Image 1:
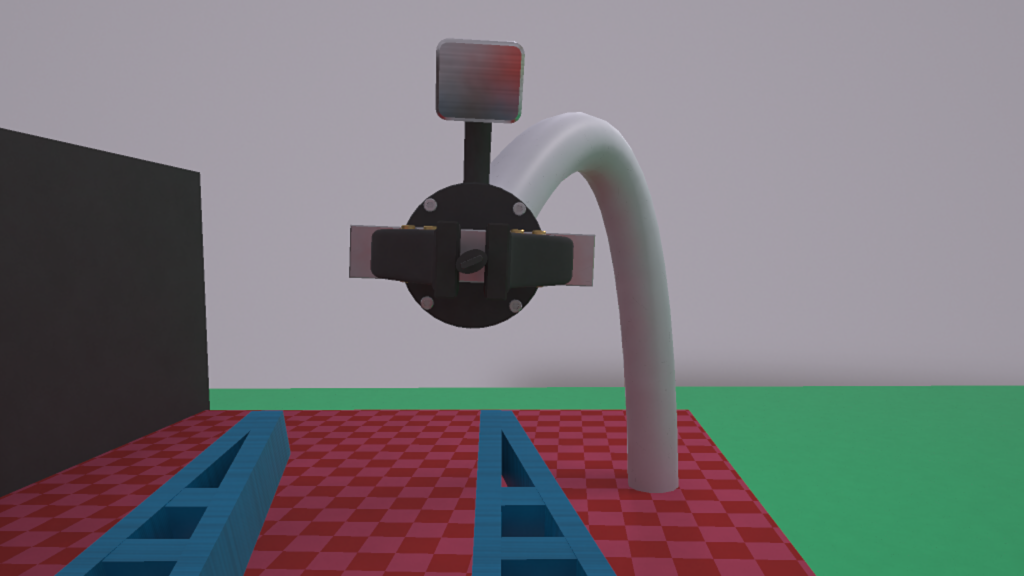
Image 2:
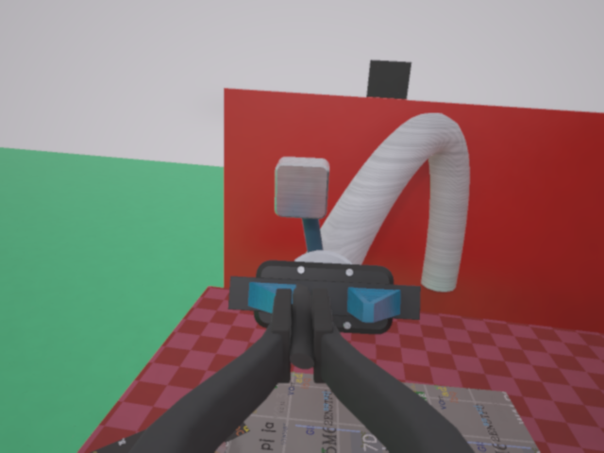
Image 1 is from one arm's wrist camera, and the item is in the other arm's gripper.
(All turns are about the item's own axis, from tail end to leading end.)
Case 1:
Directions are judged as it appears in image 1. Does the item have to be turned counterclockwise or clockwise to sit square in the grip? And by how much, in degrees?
clockwise, 25°
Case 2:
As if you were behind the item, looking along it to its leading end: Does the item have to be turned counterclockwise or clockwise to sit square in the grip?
counterclockwise
